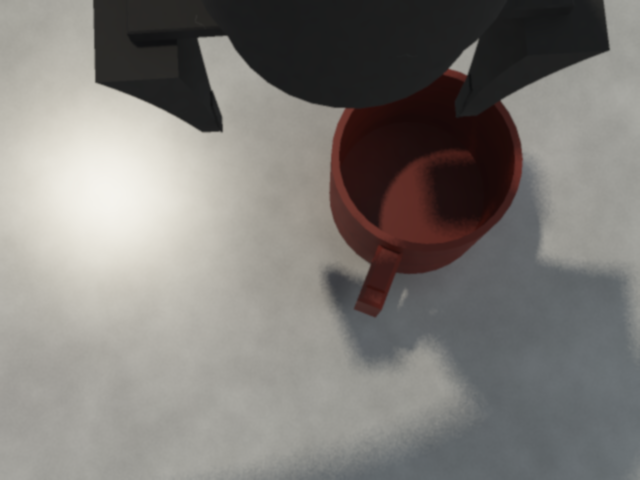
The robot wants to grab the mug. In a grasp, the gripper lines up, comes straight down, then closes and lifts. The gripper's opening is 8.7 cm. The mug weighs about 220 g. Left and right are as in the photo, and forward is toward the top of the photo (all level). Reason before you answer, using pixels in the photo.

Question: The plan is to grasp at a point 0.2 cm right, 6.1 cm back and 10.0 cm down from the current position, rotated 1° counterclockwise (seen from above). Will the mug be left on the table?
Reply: Open fingertips: (247, 312) and (430, 296)
Their height above the table: 5.1 cm
Way in: clear.
The fingers overlap it by 1.7 cm from their tips.
They only catch its edge, so the first finger pushes it aside.
Answer: Yes.
